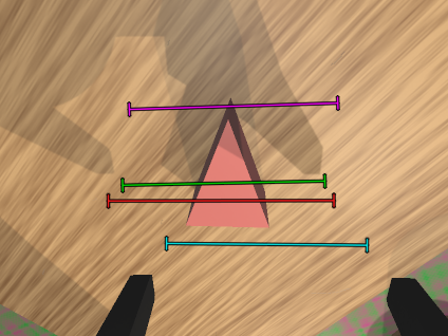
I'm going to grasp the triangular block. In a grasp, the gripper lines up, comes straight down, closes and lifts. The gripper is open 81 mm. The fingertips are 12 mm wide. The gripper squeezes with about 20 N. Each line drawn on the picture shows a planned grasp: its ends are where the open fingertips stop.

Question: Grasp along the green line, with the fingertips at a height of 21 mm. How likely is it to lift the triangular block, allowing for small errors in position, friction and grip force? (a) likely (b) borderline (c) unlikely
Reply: a
